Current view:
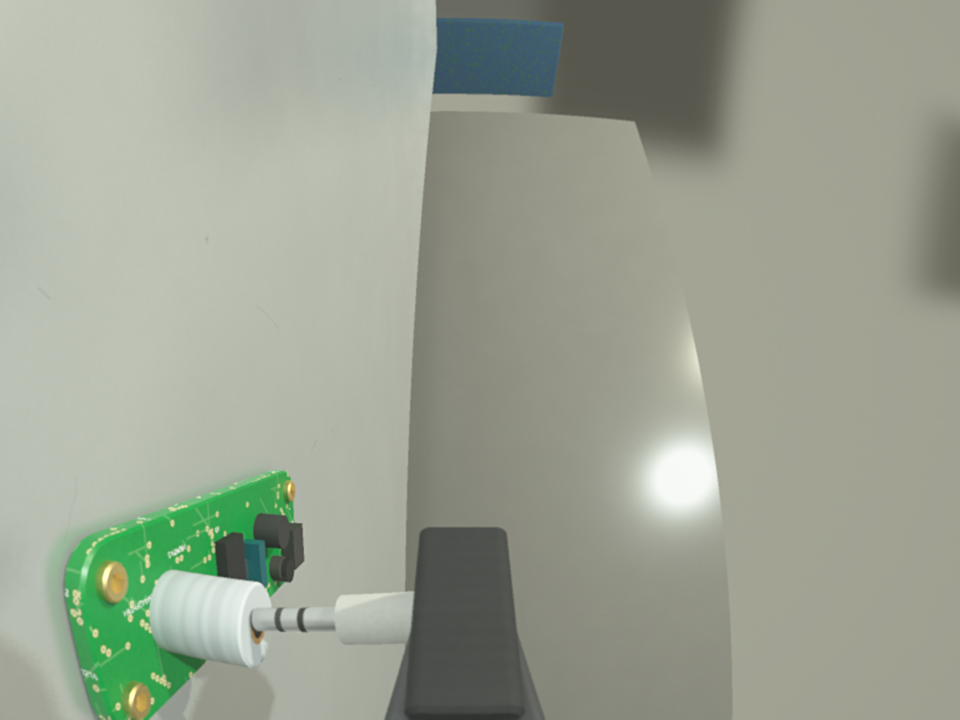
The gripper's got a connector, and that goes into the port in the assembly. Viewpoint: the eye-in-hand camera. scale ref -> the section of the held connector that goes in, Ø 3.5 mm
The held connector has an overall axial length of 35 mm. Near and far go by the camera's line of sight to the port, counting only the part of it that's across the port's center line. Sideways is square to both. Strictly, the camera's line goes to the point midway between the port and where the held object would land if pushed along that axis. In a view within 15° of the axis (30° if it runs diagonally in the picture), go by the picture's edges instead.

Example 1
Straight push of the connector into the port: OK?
No. Swing the connector's tail end 4.9° toward the bottom of the picture and 9.5° further from the camera, pivoting on its tip. Shift the connector 0.09 cm toward the bottom of the picture and 0.22 cm further from the camera. Then guide it straight in.

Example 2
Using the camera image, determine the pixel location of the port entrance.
(257, 625)

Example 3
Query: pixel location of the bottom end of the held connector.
(255, 618)

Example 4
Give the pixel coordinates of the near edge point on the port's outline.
(252, 624)

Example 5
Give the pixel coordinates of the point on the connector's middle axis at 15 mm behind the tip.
(351, 619)

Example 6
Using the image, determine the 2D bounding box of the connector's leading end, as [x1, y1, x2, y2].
[250, 610, 259, 627]

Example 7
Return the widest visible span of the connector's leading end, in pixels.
17

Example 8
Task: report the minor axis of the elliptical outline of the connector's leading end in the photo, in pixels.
9

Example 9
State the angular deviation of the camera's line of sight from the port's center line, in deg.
68.0

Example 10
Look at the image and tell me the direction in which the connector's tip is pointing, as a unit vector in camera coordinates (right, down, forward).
[-0.99, 0.15, 0.06]

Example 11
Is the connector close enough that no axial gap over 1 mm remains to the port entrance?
Yes

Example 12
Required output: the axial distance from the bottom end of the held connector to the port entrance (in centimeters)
0.04

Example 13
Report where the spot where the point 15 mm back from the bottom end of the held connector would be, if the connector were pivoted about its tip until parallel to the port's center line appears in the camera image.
(356, 629)

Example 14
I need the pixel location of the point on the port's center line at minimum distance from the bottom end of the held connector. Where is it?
(260, 625)

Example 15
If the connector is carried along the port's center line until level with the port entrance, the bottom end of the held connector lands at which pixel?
(252, 618)

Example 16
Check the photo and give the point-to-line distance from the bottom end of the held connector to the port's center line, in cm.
0.24
